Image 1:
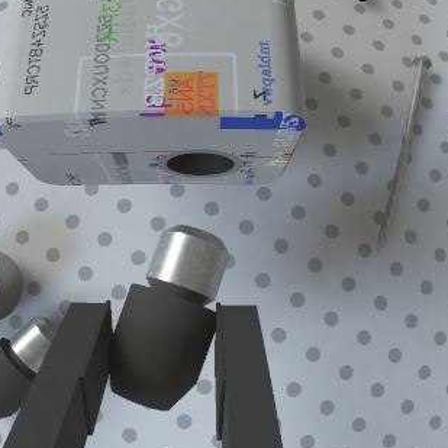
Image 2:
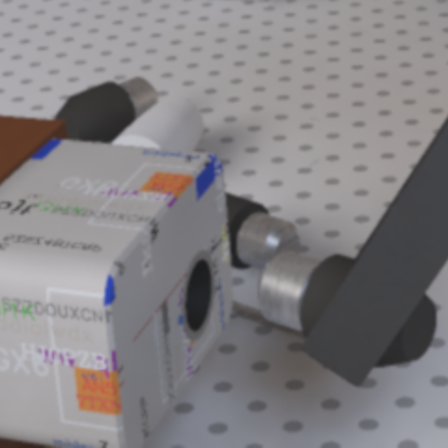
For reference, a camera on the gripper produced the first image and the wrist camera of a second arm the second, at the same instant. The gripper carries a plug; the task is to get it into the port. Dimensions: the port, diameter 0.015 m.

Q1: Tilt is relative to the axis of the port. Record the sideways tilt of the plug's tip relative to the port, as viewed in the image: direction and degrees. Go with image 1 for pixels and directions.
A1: Right, 19°

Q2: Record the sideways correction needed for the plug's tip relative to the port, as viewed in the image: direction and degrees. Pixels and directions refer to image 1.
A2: Left, 19°

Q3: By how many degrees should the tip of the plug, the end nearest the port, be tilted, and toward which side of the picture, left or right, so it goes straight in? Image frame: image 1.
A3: 19° to the left

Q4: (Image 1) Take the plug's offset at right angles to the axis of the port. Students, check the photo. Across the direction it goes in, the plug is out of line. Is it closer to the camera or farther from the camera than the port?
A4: Closer
